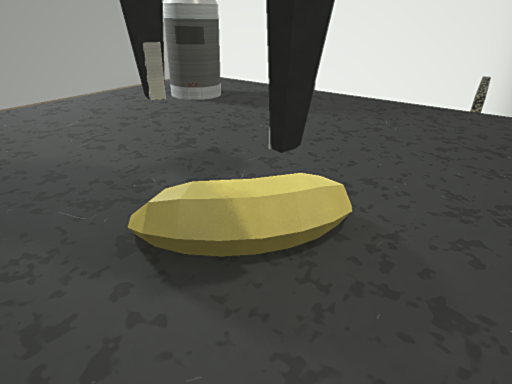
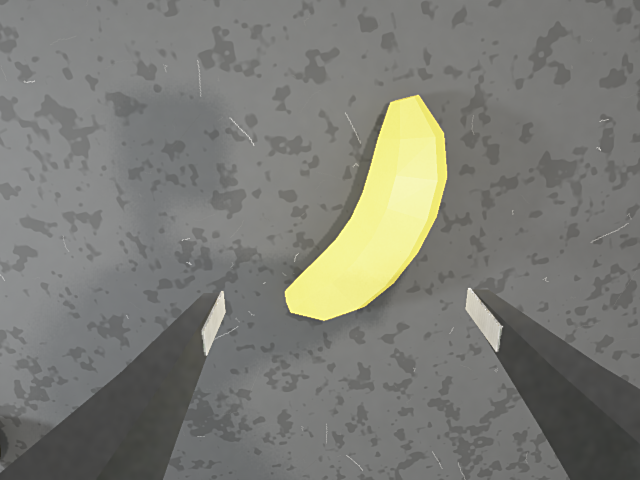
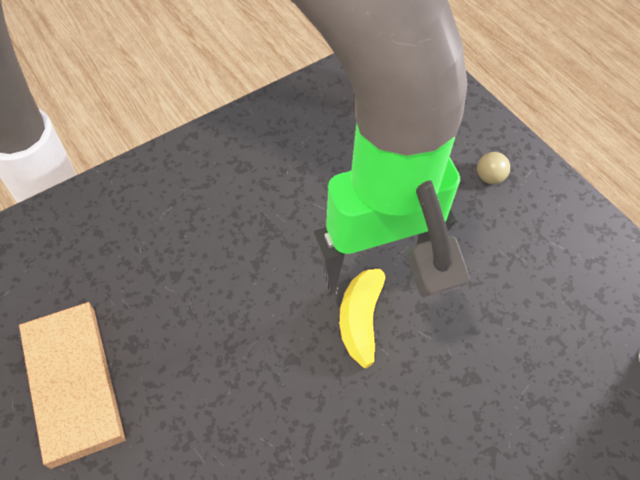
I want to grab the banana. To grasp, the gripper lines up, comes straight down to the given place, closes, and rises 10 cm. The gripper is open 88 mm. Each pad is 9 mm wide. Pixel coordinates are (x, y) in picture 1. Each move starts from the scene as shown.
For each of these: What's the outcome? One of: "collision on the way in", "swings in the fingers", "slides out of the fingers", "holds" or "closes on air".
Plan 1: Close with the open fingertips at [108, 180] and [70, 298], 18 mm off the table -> closes on air
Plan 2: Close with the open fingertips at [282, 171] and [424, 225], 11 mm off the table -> slides out of the fingers
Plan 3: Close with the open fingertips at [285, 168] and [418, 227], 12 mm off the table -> slides out of the fingers
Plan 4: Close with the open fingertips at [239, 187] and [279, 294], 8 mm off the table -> holds
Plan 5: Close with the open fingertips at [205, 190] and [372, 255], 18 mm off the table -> slides out of the fingers
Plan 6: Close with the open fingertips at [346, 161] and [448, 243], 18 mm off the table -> closes on air
